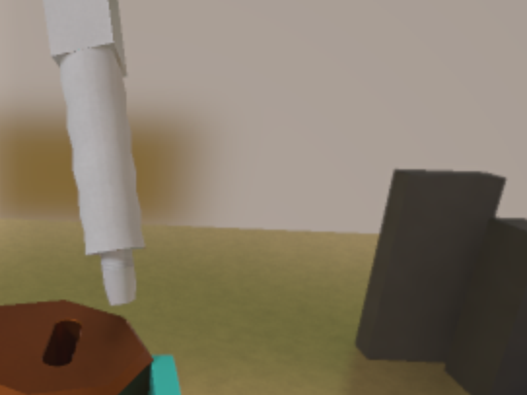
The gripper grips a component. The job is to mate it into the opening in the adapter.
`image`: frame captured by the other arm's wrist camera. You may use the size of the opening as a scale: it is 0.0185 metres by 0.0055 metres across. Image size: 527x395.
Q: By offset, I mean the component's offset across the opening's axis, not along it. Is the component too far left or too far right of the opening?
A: right

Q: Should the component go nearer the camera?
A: Yes

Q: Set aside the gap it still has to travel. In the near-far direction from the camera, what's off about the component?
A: It's too far from the camera.

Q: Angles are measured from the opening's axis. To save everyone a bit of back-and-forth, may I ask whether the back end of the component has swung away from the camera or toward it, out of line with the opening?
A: Away

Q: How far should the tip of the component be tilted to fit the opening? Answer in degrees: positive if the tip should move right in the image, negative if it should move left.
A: -10°

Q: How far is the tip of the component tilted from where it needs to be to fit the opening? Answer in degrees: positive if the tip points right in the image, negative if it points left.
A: +10°

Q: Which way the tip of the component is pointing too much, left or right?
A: It points too much to the right.
